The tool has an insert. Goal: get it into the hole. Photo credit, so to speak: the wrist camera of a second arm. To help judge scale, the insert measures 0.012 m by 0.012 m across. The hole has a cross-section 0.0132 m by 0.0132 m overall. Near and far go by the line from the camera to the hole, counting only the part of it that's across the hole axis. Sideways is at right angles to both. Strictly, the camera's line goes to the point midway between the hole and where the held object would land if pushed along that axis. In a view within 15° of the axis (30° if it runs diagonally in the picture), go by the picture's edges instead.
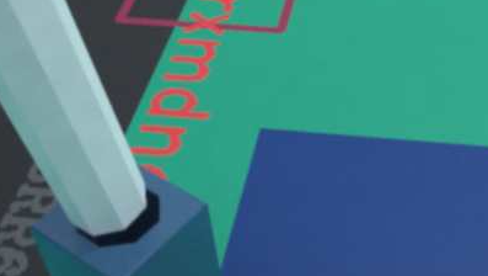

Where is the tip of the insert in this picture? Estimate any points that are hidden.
(110, 205)
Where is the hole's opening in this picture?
(118, 213)
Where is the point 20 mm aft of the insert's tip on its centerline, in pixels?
(67, 123)
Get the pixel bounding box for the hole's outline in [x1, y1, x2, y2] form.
[76, 183, 159, 246]
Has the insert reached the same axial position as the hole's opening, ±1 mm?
yes
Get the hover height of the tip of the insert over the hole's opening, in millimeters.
0.8
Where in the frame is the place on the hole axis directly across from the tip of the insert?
(117, 210)
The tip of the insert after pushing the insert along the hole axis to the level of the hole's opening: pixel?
(111, 208)
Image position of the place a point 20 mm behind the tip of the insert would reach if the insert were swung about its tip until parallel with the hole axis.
(80, 113)
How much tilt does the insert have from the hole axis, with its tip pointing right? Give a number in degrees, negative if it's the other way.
+6
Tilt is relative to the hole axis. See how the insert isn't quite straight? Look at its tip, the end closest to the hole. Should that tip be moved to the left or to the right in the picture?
Left
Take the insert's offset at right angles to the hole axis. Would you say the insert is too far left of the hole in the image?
Yes
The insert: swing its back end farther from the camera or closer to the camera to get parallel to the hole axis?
farther
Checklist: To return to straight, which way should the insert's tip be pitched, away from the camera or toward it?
The tip should be pitched 3° toward the camera.
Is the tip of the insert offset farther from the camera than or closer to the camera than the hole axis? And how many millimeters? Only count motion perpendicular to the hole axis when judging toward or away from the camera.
1.6 mm farther
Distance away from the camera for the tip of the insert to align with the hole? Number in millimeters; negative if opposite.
-1.6
